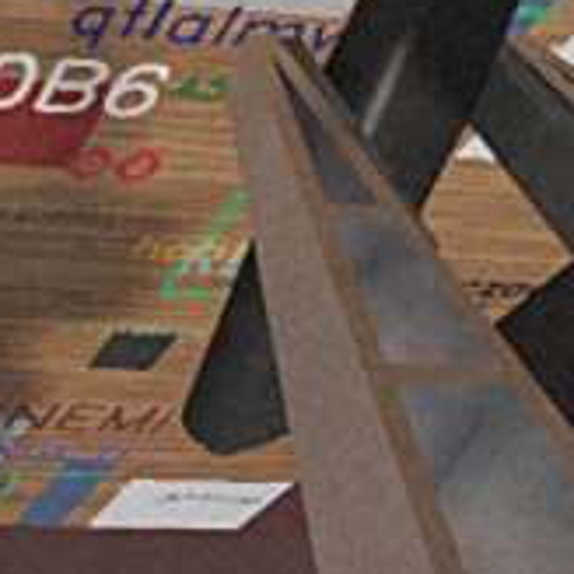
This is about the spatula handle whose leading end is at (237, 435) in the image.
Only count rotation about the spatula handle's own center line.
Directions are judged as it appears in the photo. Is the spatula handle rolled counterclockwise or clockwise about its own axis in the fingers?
counterclockwise
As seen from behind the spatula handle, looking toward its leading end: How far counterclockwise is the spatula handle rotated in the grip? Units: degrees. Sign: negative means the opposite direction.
+18.1
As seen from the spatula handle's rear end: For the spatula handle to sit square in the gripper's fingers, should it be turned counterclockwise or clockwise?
clockwise
